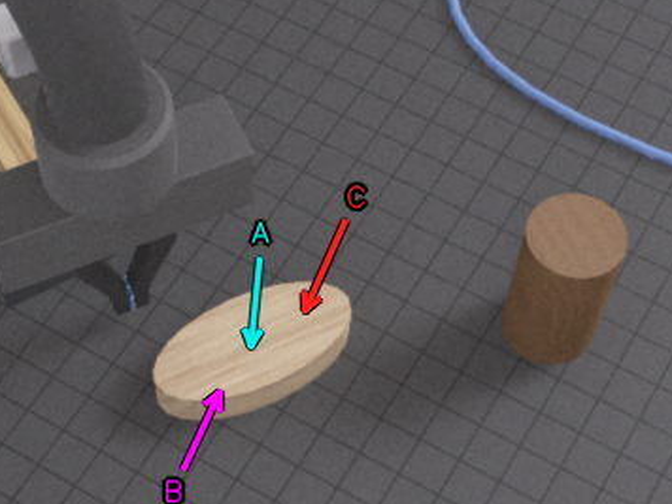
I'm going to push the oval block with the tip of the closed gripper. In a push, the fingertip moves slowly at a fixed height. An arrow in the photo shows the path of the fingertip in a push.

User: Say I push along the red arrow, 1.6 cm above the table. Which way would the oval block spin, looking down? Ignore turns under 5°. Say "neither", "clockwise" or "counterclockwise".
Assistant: clockwise
